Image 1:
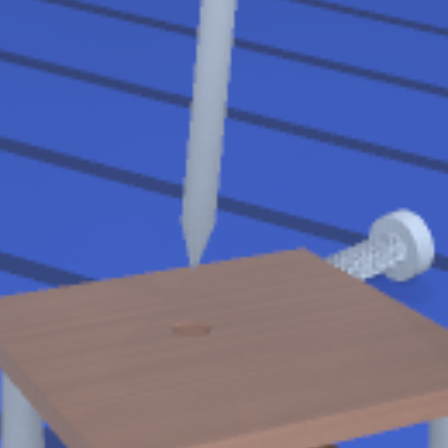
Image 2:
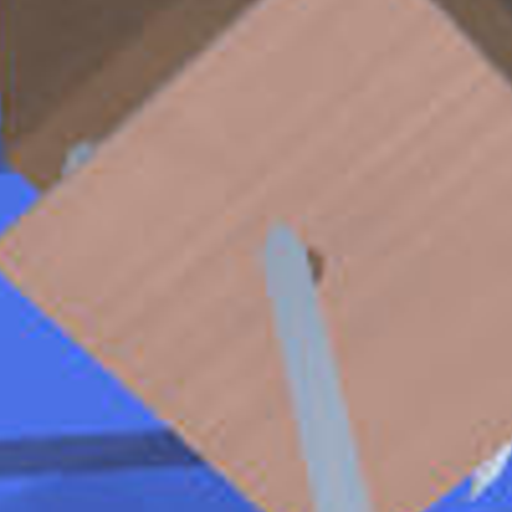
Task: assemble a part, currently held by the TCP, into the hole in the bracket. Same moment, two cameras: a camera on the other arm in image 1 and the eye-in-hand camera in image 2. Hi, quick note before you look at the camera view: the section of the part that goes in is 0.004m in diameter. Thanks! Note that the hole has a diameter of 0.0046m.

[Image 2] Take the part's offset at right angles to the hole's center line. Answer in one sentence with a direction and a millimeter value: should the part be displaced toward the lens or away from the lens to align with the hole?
It should be displaced 6.5 mm away from the lens.

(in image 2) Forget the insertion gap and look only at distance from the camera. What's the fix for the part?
Move it away from the camera.

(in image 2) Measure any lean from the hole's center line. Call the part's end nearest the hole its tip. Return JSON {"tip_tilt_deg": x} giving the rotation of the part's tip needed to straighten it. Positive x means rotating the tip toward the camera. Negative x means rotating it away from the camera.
{"tip_tilt_deg": -5}

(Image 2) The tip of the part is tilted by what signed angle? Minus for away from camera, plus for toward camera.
+5°

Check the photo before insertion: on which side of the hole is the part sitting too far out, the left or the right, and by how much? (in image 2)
The left, 2.2 mm

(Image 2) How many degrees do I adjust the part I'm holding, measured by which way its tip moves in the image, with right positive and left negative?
8°

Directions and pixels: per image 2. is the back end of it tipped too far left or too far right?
right
